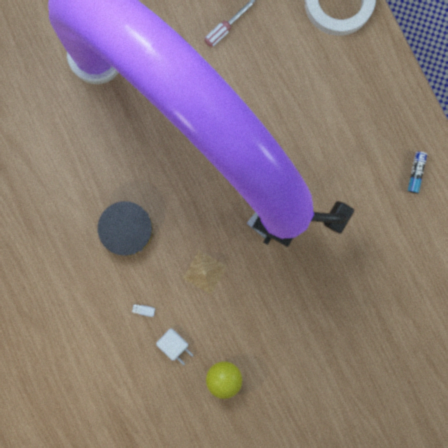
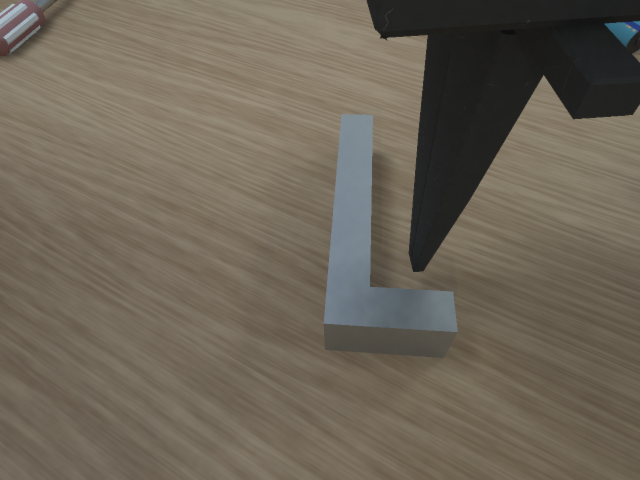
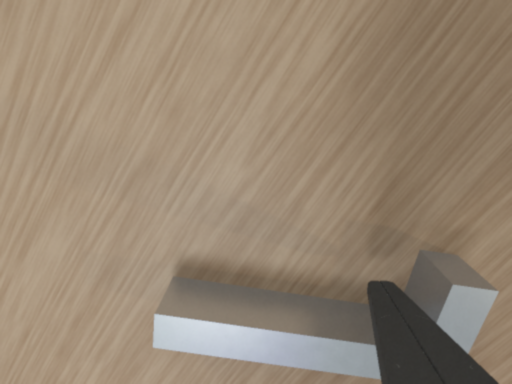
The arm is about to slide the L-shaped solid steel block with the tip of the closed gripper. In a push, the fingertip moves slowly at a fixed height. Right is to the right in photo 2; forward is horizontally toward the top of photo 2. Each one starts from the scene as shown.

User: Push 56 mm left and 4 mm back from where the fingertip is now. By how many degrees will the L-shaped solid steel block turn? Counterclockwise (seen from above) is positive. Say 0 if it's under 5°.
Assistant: -33

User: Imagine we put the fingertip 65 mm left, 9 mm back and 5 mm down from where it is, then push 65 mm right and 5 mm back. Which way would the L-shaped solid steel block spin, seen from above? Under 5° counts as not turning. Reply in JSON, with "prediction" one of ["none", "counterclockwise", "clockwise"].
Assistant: {"prediction": "counterclockwise"}

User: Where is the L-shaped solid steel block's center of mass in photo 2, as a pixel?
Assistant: (361, 236)

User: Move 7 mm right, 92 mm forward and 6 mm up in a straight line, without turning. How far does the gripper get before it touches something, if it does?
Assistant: All the way

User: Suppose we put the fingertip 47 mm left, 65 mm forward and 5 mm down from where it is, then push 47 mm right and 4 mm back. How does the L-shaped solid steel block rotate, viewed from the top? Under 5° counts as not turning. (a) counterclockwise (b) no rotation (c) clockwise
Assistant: c

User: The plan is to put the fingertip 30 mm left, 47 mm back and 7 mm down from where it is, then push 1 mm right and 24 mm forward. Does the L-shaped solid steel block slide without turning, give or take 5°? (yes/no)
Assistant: yes

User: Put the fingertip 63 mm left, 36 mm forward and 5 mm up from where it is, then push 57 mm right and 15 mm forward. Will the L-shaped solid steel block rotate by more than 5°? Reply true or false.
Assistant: true

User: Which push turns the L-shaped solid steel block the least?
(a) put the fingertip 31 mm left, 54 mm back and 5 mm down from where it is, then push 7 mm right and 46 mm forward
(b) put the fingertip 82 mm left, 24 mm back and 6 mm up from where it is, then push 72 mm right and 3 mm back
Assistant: (a)

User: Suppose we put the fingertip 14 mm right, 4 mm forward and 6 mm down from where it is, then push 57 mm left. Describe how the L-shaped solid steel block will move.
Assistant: It slides, and turns clockwise by about 25° (seen from above).

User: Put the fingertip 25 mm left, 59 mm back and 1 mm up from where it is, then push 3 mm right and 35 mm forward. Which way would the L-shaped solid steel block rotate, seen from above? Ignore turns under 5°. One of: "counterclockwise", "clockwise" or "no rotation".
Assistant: no rotation

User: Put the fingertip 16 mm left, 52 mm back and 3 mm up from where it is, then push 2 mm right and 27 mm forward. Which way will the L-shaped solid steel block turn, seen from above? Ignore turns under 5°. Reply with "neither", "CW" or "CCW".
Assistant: neither

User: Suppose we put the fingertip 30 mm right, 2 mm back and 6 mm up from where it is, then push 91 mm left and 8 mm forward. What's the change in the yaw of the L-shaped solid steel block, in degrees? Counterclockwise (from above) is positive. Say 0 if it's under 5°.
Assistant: -38

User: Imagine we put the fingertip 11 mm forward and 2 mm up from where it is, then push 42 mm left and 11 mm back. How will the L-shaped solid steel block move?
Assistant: It slides, and turns clockwise by about 15° (seen from above).
